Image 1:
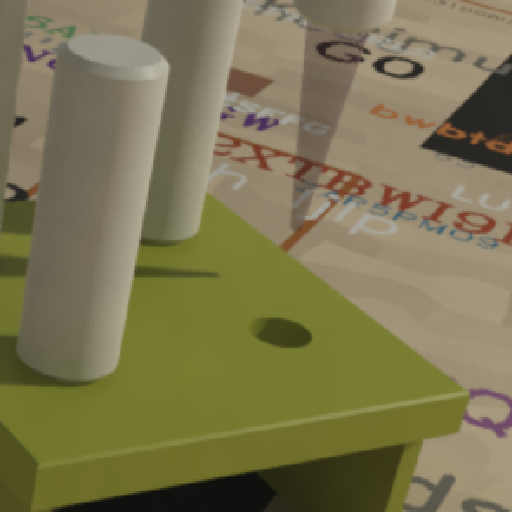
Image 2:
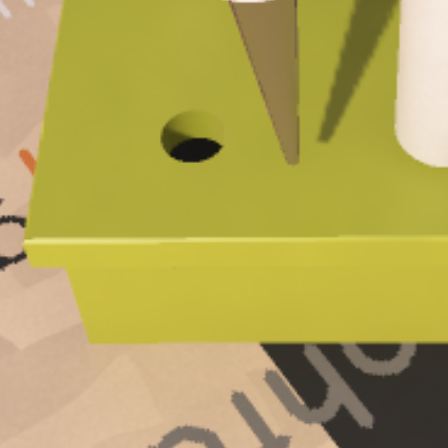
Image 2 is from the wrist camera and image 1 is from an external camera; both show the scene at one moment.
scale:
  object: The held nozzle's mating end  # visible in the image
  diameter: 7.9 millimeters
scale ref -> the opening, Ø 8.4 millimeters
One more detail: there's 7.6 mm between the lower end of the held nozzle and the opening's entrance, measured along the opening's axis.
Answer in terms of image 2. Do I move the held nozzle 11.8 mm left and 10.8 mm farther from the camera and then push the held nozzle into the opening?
Not yet. Swing the held nozzle's tail end 4° right and 6° closer to the camera, pivoting on its tip. Then make that move, and push it straight in.
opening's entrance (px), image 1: [280, 332]
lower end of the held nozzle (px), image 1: [295, 228]
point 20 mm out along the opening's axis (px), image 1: [314, 185]
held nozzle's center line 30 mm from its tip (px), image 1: [341, 11]
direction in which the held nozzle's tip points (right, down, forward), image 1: [-0.09, 0.72, 0.69]
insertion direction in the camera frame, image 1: [-0.14, 0.80, 0.59]
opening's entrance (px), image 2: [193, 136]
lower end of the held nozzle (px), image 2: [292, 160]
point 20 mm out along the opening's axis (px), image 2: [178, 33]
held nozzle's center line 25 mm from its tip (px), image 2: [264, 3]
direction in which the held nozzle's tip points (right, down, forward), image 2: [0.15, 0.73, 0.67]
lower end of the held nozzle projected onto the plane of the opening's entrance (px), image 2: [294, 196]
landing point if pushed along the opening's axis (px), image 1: [283, 280]
